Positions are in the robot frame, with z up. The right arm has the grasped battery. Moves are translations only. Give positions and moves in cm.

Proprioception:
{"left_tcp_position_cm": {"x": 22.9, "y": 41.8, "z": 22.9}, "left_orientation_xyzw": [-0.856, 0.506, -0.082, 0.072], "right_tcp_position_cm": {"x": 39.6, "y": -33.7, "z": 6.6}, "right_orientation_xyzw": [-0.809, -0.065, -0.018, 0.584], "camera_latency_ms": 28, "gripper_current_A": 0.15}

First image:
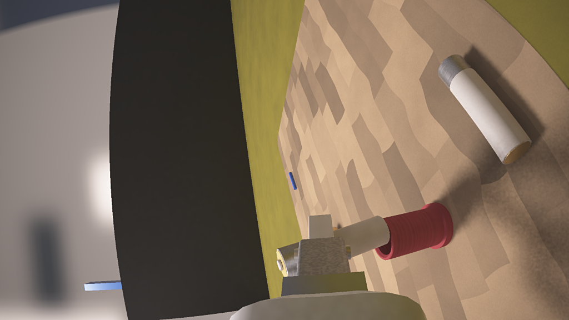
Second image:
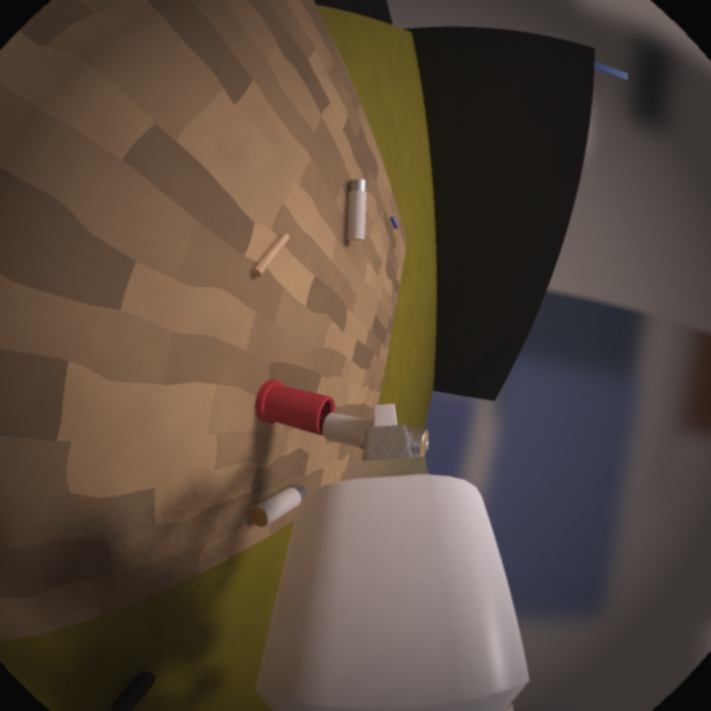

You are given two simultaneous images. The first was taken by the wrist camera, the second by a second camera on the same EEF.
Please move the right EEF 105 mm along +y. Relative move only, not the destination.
{"x": 0.0, "y": 10.5, "z": 0.0}
